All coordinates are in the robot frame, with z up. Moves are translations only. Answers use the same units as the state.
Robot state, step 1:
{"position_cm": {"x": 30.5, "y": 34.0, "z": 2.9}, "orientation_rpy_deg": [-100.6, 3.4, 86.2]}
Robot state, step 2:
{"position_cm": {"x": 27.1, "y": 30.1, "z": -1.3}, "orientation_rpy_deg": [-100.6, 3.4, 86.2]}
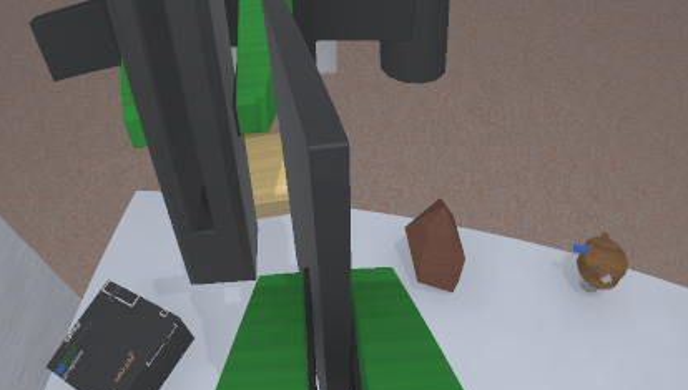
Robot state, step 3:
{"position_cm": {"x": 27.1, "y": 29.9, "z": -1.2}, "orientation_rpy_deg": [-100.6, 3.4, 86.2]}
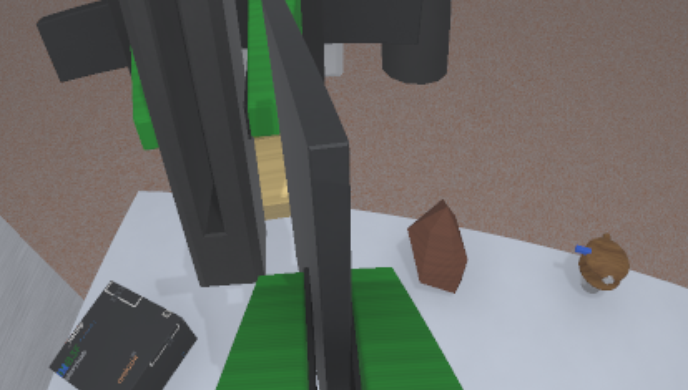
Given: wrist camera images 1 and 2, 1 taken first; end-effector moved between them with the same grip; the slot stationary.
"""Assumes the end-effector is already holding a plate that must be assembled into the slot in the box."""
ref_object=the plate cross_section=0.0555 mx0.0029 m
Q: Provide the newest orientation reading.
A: [-100.6, 3.4, 86.2]
